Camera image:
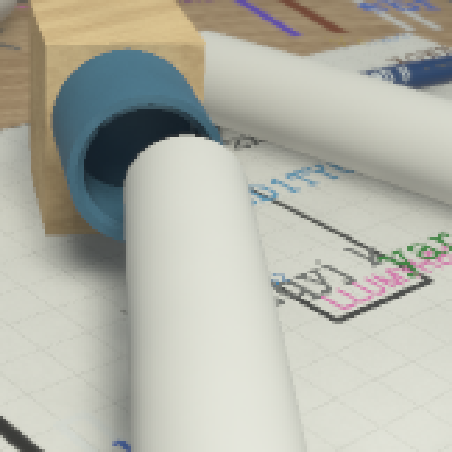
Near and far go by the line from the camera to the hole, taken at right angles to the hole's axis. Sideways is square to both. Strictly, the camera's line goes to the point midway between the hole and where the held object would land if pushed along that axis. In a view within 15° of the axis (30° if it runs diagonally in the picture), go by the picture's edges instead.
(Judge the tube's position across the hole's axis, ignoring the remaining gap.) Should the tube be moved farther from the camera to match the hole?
No
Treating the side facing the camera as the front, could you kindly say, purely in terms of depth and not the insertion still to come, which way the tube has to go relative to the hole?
Toward the front
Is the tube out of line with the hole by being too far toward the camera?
No
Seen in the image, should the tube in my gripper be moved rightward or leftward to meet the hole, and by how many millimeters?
Leftward, 4.0 mm
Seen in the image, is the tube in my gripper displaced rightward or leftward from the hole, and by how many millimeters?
Rightward, 4.0 mm
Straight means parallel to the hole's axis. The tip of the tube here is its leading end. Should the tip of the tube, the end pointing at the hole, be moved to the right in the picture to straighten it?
No
